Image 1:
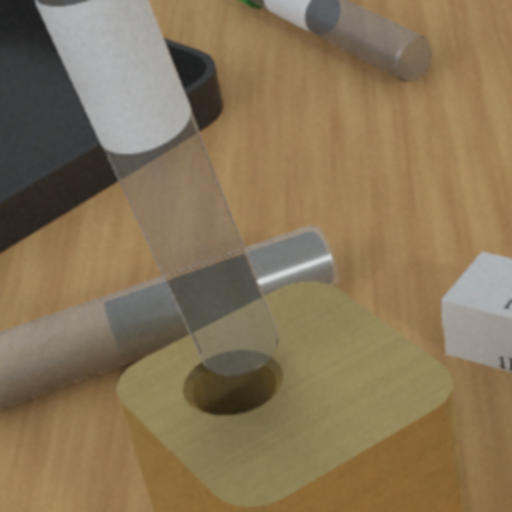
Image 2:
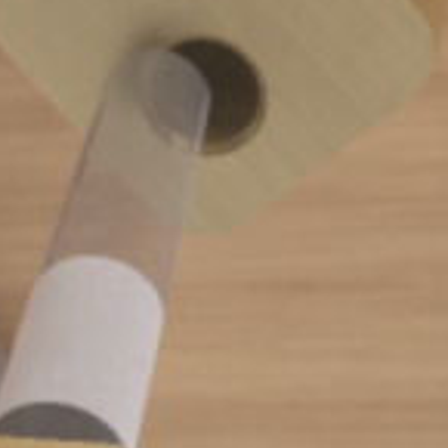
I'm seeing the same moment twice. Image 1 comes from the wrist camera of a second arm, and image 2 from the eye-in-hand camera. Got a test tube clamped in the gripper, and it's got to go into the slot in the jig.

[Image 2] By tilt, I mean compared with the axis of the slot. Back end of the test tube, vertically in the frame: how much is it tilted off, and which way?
6°, down
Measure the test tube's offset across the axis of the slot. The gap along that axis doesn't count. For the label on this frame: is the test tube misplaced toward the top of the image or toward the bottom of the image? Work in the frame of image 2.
Top
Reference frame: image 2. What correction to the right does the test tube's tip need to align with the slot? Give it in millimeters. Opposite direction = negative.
+5.0
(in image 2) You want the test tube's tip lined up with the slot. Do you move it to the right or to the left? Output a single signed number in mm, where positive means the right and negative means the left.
+5.0
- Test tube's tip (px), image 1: (241, 349)
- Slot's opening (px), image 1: (233, 382)
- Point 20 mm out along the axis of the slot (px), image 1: (209, 280)
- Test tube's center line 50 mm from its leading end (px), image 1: (131, 91)
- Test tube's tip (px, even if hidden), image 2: (156, 93)
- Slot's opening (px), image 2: (201, 95)
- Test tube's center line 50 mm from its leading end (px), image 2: (87, 343)
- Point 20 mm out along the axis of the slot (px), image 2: (161, 163)
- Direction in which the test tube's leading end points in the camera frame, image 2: [0.12, -0.52, 0.85]
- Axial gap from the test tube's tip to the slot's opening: 2.6 mm
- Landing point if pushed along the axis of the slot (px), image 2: (161, 85)
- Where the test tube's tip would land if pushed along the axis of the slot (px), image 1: (244, 362)
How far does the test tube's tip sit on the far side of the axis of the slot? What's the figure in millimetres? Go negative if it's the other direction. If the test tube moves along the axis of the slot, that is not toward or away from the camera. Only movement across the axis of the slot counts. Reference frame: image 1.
+4.5
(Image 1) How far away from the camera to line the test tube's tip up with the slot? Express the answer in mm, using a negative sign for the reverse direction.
-4.5
